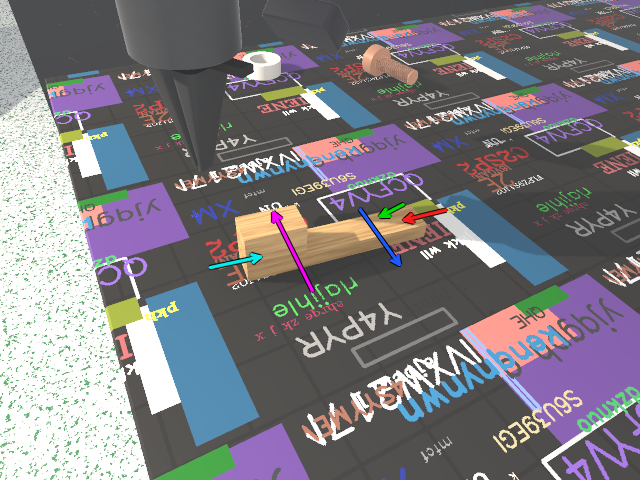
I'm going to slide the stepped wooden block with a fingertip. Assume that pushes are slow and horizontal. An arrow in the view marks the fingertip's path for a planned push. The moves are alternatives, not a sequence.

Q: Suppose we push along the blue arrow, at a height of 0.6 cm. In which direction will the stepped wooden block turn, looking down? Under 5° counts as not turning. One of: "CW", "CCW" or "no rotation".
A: CW

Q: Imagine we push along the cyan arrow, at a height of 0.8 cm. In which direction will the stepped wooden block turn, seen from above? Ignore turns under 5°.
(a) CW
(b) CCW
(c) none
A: c

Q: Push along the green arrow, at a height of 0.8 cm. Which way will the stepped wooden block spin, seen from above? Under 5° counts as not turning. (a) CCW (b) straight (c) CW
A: b

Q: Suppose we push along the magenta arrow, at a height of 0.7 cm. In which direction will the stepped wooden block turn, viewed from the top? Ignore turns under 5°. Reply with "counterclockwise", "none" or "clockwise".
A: clockwise
